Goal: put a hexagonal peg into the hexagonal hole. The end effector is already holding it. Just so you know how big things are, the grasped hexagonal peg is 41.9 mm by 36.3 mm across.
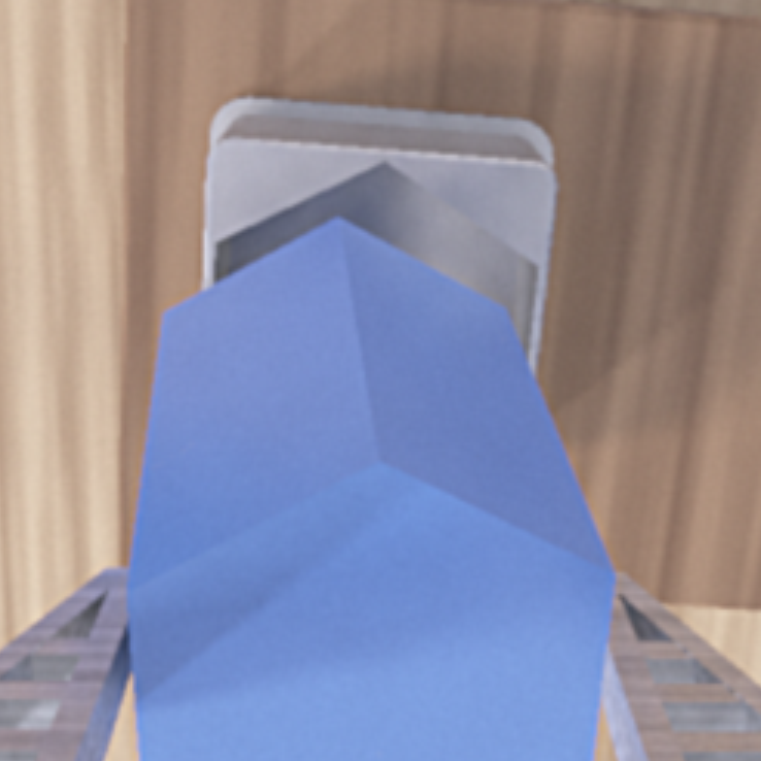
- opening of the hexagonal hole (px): (371, 344)
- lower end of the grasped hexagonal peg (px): (336, 397)
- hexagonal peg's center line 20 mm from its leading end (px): (348, 493)
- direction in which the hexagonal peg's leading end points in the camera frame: [-0.11, -0.46, 0.88]
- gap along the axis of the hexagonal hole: 15 mm
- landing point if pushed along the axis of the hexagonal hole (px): (339, 355)
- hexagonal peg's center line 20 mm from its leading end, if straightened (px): (330, 466)
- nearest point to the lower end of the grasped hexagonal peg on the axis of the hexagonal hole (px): (371, 385)

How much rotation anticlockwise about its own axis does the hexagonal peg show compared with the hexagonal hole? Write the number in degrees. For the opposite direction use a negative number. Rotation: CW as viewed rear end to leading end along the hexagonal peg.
+3

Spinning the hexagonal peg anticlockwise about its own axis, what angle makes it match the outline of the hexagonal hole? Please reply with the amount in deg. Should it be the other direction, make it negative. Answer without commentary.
-3

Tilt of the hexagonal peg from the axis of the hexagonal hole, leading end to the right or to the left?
left

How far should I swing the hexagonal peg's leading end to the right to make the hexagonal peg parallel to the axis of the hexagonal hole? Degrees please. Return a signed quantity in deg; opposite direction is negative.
+5

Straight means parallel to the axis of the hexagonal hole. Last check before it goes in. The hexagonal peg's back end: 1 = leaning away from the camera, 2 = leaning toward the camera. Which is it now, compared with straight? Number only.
1

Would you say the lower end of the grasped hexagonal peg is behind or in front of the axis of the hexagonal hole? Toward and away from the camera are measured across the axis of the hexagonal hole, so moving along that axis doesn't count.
behind
